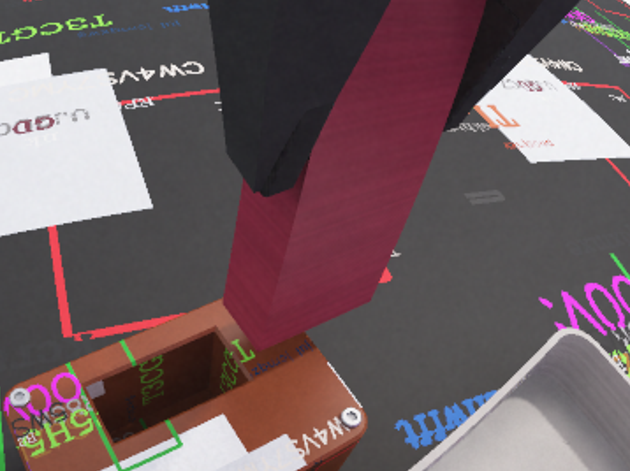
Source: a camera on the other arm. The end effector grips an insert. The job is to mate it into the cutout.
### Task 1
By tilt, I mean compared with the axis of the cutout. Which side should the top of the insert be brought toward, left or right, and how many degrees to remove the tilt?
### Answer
Left, 2°

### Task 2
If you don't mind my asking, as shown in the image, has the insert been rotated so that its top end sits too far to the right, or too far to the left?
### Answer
Its top end sits 2° too far to the right.

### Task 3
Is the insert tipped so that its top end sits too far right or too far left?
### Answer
right

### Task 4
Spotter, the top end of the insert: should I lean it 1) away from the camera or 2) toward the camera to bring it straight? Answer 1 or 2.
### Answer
2

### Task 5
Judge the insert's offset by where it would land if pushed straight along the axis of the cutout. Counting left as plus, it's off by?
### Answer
-30.6 mm

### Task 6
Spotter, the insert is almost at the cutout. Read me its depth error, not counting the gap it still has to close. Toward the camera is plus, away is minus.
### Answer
-23.0 mm

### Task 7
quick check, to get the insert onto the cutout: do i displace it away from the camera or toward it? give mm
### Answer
toward the camera, 23.0 mm
